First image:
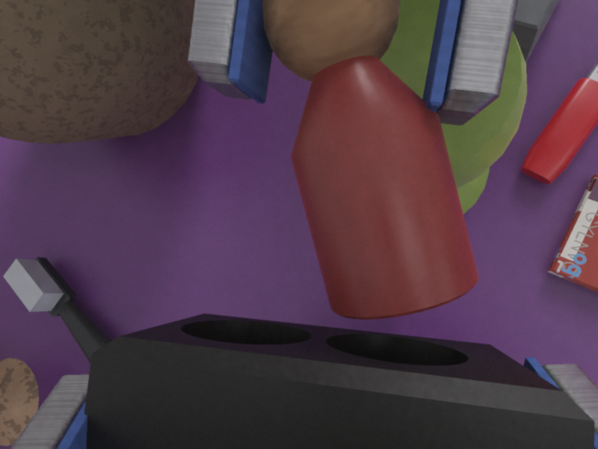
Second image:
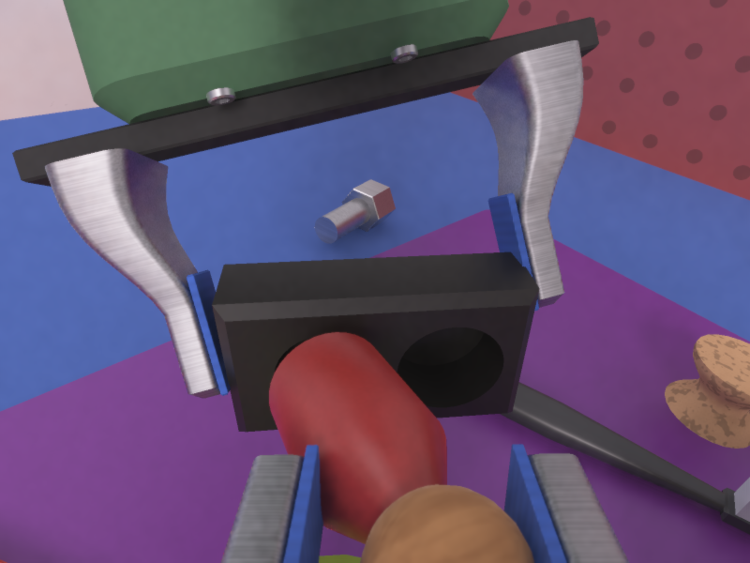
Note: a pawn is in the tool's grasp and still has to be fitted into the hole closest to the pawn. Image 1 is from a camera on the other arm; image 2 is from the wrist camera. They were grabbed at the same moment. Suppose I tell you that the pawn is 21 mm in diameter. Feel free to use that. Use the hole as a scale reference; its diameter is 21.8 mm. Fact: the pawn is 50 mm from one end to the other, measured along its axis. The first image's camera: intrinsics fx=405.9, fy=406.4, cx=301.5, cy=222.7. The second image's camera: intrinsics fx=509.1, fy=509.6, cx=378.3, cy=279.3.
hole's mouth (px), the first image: (394, 347)
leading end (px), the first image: (401, 292)
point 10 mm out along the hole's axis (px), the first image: (397, 283)
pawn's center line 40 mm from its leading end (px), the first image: (331, 17)
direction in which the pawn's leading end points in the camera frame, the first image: [0.26, 0.96, 0.05]
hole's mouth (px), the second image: (330, 377)
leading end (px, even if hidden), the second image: (328, 385)
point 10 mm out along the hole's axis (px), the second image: (331, 416)
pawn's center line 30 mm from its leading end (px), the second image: (403, 508)
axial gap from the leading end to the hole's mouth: 9.0 mm
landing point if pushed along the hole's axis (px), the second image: (327, 351)
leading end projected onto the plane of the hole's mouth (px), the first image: (398, 356)
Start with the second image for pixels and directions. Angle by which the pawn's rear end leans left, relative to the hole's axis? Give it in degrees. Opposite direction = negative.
-17
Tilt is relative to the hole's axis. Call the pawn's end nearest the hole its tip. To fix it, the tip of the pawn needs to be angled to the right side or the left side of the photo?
It needs to be angled to the right side.
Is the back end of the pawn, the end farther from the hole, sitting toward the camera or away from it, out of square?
Toward the camera
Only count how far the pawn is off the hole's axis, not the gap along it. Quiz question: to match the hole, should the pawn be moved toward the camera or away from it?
Away from it
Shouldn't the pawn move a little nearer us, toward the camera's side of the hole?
No
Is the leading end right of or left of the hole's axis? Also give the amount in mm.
left, 0.4 mm
